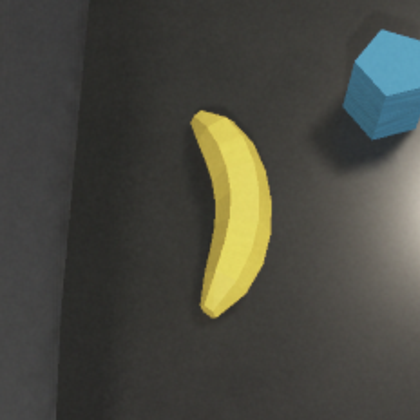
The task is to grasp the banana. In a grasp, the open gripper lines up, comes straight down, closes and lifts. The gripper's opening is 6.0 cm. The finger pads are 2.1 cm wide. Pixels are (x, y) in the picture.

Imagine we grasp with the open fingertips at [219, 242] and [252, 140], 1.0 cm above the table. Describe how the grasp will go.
A finger hits the banana on the way in.
